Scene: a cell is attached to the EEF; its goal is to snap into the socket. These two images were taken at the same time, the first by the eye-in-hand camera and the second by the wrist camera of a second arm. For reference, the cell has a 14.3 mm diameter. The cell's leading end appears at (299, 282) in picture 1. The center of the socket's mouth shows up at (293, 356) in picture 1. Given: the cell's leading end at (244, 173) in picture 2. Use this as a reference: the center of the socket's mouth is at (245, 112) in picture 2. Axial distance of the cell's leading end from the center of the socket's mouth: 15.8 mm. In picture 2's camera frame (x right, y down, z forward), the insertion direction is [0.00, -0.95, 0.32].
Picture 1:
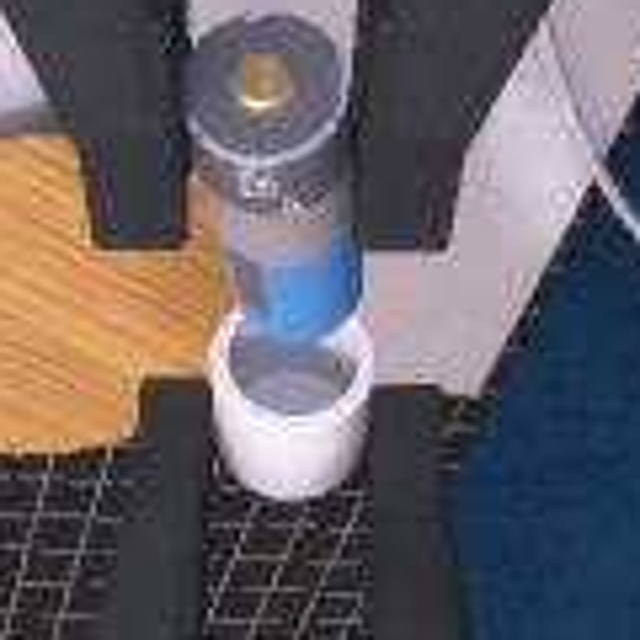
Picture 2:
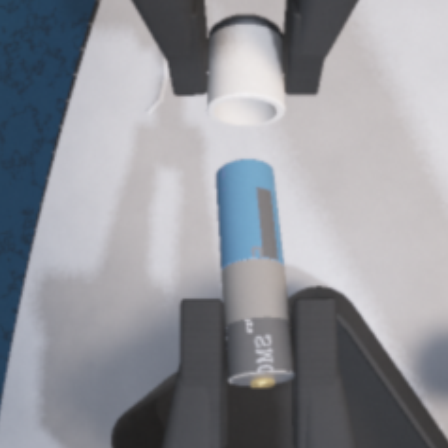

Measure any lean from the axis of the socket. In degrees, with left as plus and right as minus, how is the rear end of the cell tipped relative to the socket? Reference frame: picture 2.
-4°

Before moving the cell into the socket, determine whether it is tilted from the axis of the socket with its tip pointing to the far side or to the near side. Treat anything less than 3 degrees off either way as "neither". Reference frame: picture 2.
far side

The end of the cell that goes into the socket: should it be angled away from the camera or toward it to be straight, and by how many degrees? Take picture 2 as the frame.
Toward the camera, 12°
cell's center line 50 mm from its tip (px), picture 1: (263, 84)
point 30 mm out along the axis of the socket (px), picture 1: (298, 219)
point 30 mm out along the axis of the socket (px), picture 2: (246, 229)
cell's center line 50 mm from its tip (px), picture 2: (262, 379)
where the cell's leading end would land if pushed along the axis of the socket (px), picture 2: (244, 113)
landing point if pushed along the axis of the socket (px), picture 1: (296, 350)
